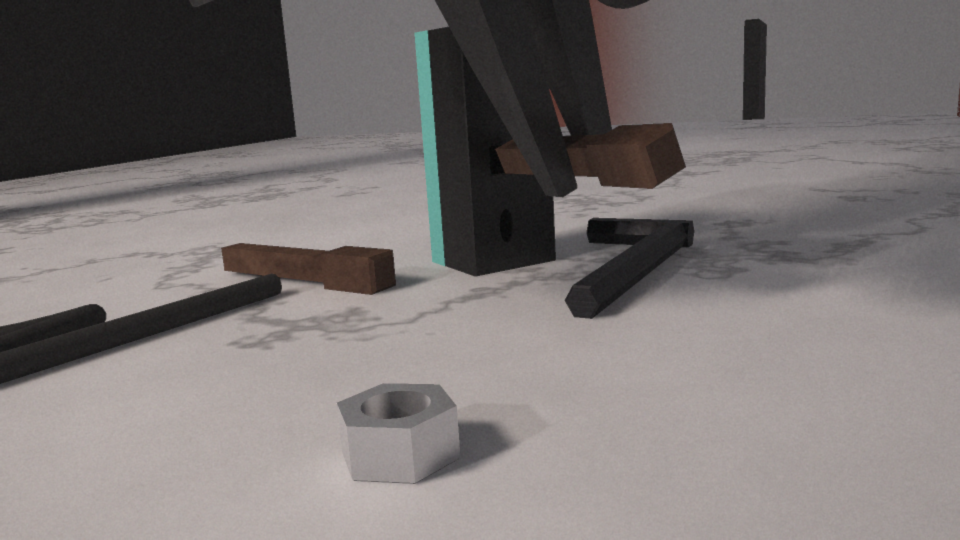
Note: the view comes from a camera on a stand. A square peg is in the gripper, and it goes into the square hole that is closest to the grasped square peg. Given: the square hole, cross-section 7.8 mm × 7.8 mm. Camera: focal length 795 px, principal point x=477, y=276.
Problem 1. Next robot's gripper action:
Swing the square peg's back end 3 deg toward the bottom of the picture, pivoting on its tip. Twist it 20 deg clockwise, as seen from its back end. Shift the square peg 1 mm toward the bottom of the picture. Then slide it straight in.
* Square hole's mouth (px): x=502, y=159
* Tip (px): x=510, y=155
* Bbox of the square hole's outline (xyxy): [490, 143, 515, 174]
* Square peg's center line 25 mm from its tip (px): x=562, y=155
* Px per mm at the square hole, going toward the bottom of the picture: 3.6
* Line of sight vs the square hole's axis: 32 deg
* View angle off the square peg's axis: 31 deg
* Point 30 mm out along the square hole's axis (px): x=567, y=165
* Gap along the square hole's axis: 3 mm
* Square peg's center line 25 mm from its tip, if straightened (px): x=564, y=160
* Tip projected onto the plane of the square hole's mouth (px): x=504, y=154
